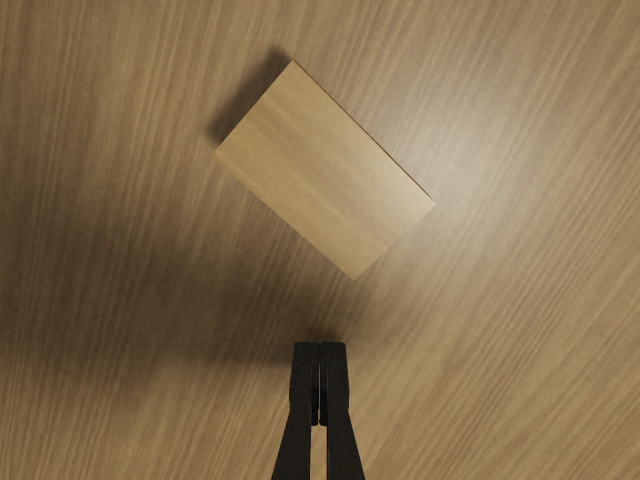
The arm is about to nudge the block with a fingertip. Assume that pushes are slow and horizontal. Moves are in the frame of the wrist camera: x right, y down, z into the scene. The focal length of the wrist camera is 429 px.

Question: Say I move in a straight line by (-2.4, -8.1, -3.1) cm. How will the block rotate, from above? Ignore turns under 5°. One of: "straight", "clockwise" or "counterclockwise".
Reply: clockwise

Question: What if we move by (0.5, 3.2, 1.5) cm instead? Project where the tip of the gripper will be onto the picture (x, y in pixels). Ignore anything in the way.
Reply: (331, 428)
